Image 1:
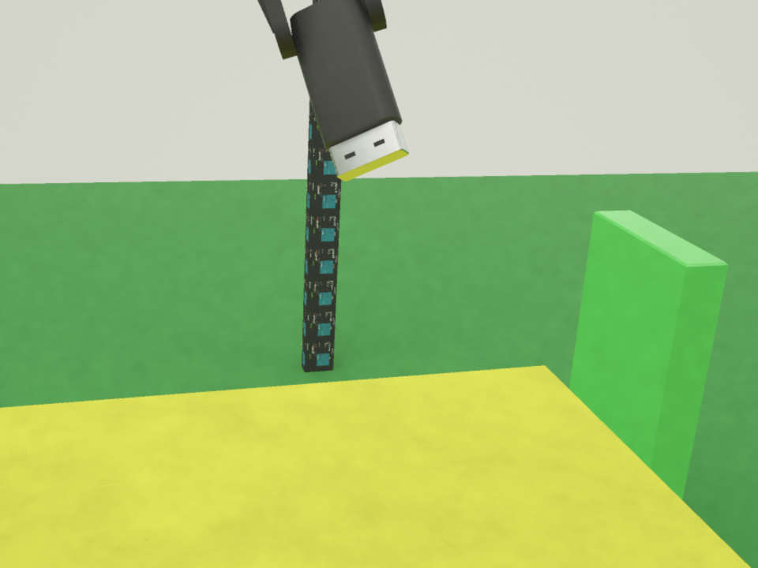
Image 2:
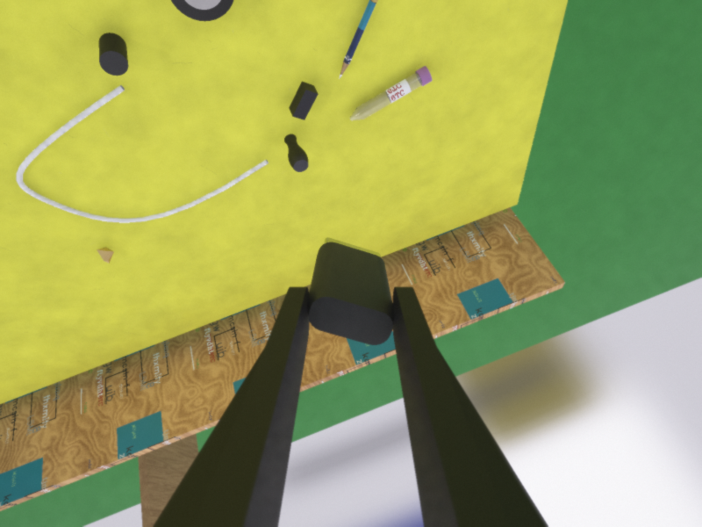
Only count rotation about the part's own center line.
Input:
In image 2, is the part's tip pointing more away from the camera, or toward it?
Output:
away
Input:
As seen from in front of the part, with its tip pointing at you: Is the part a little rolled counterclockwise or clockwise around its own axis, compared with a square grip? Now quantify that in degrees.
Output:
counterclockwise, 18 degrees
